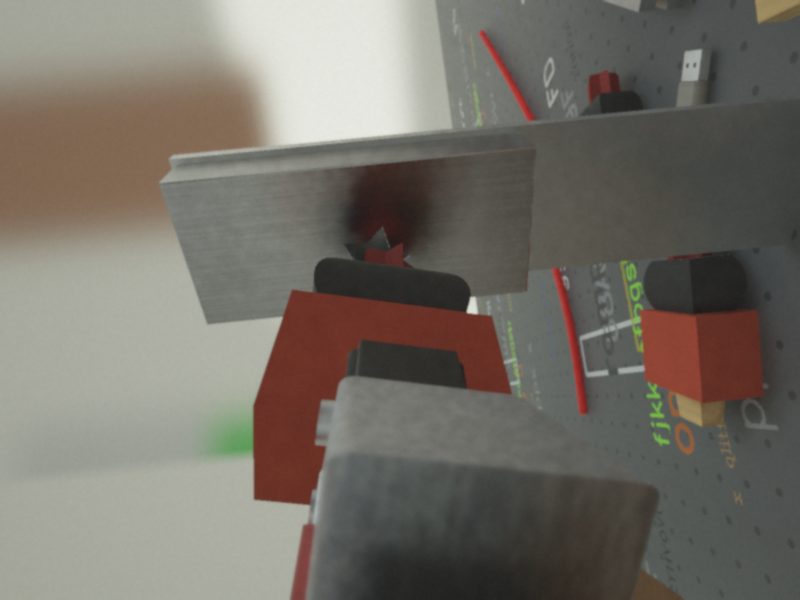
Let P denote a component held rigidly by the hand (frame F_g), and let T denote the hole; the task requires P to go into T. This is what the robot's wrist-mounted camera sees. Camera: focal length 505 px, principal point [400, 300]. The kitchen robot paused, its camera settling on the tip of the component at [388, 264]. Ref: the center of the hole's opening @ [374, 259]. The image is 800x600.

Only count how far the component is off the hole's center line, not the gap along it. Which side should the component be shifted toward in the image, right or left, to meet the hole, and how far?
Left, 4.1 mm
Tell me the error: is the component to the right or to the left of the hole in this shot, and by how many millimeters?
To the right, 4.1 millimeters
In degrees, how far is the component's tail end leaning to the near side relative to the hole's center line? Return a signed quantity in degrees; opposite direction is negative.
-1
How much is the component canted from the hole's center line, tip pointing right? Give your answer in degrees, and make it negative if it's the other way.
4
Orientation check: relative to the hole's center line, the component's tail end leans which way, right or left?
Left
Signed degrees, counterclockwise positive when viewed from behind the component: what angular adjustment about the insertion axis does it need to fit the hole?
+13
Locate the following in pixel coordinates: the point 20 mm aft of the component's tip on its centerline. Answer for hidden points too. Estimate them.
[387, 302]
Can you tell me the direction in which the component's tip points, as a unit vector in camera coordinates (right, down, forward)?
[0.00, -0.55, 0.83]
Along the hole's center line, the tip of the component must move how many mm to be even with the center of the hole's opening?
4.2 mm
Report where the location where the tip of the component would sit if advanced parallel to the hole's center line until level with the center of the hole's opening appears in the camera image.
[388, 257]
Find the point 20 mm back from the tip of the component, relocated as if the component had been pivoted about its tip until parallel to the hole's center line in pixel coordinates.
[392, 300]
